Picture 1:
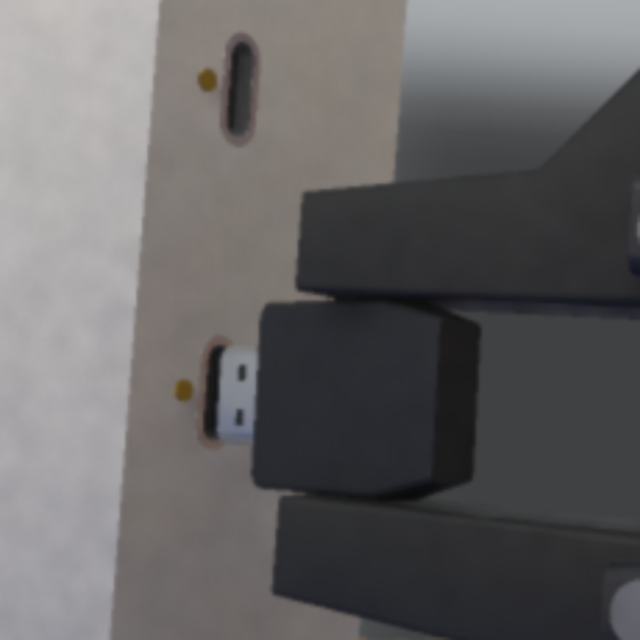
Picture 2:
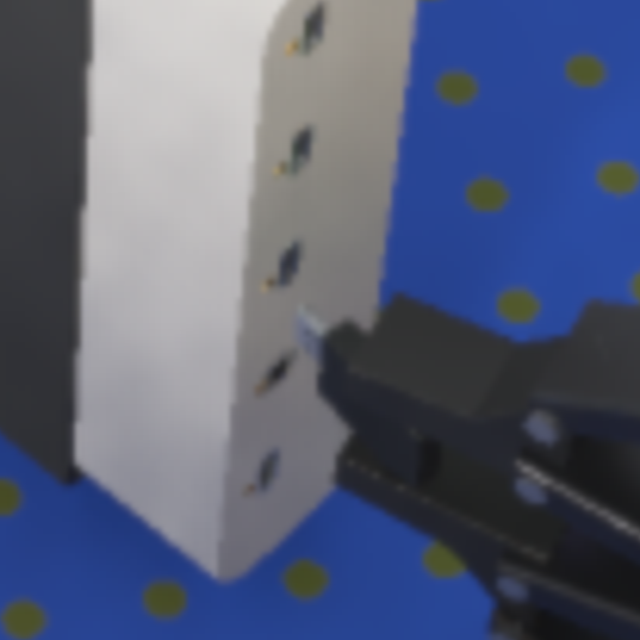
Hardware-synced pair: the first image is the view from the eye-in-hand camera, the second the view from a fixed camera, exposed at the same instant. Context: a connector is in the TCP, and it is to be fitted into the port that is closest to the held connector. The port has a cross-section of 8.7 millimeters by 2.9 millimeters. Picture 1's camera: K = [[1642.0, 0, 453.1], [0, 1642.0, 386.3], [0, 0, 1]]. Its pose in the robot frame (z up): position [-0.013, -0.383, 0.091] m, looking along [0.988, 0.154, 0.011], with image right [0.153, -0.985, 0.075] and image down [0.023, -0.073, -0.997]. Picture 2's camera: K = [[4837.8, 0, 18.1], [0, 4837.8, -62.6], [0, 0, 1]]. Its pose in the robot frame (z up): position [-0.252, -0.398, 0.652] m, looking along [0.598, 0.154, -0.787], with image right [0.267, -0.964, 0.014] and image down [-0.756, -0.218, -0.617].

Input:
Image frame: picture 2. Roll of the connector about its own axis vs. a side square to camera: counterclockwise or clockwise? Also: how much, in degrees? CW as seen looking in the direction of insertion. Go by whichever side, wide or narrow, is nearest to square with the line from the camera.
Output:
Unclear from this view: probably between 31° clockwise and 18° counterclockwise. I'd look again from closer, or from another side.
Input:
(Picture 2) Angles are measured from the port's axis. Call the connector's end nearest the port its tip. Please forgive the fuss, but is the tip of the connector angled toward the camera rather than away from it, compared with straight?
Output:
No
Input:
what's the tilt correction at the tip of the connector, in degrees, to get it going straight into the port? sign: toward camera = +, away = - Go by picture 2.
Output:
+7°
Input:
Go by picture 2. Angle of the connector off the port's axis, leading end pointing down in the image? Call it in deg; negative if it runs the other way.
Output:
-8
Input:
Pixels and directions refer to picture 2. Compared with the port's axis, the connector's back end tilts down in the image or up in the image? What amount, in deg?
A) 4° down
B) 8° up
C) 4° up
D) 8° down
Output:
D
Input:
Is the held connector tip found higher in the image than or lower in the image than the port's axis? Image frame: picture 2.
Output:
lower
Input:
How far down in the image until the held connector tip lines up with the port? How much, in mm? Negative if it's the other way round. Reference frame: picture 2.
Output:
-5.3
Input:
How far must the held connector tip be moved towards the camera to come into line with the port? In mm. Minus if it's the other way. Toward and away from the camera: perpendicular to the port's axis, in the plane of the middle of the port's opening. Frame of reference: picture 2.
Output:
-2.8
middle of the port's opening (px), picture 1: (216,392)
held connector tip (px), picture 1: (230,395)
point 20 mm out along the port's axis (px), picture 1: (387,406)
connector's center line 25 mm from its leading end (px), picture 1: (427,400)
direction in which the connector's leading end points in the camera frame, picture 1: [-0.68, -0.01, 0.73]
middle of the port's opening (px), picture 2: (289,263)
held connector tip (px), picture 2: (301,321)
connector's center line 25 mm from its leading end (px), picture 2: (415,442)
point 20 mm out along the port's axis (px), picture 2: (397,346)
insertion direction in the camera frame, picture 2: [-0.72, -0.55, 0.42]
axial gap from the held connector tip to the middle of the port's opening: 7.6 mm
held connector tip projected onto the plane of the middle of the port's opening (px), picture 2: (260,289)
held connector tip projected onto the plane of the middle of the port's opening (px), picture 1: (167,390)
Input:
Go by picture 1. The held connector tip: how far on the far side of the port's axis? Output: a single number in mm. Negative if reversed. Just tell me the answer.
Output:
-6.0
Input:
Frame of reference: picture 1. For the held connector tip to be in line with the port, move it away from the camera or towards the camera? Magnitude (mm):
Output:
away, 6.0 mm
